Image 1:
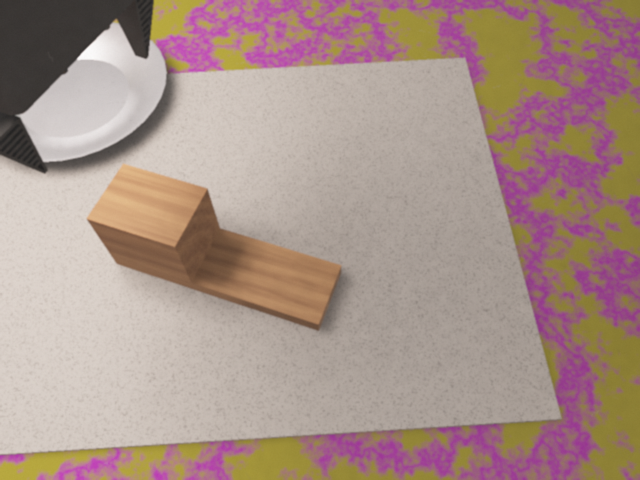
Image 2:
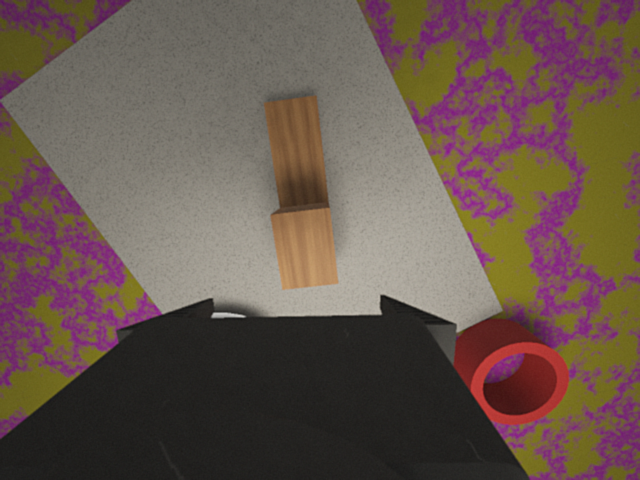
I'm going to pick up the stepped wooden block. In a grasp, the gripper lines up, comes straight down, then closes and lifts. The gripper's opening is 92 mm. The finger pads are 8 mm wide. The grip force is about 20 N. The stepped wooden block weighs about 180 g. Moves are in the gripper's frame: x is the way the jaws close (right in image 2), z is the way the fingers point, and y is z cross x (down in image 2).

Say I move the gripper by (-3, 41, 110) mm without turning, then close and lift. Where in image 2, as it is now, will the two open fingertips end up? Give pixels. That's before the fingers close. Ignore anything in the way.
(259, 291) and (353, 290)

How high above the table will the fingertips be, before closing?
46 mm

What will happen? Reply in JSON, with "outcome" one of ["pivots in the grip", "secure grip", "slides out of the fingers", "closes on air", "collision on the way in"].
{"outcome": "closes on air"}
